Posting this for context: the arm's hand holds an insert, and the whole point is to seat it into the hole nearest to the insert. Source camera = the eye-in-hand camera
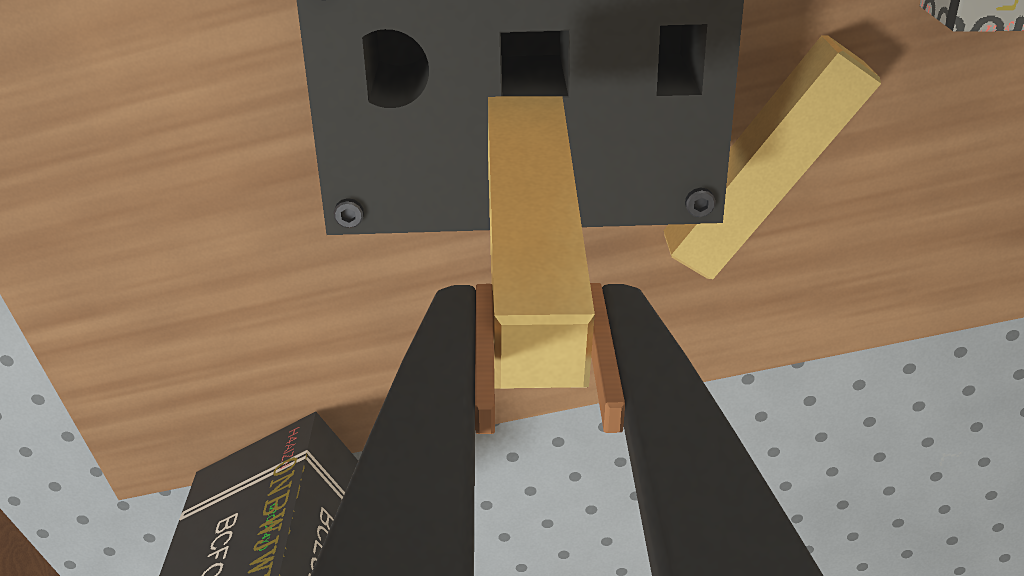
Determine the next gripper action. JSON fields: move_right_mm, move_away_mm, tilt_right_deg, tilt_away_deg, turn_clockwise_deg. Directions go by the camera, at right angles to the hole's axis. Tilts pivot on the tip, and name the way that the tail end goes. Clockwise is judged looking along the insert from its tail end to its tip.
{"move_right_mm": 3.4, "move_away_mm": -3.1, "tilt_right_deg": 1, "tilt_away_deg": -8, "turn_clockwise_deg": -2}

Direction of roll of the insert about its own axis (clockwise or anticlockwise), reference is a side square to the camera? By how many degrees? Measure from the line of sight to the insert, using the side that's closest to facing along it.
Clockwise, 5 degrees
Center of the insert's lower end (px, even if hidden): [524, 126]
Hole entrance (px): [535, 65]
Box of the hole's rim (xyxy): [500, 30, 568, 98]
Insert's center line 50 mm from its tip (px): [538, 299]
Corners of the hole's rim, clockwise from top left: [500, 32], [568, 30], [568, 96], [502, 98]
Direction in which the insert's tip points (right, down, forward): [-0.03, -0.62, 0.78]

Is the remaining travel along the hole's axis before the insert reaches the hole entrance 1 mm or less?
No
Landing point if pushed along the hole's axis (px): [519, 82]
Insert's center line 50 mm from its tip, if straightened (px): [537, 260]
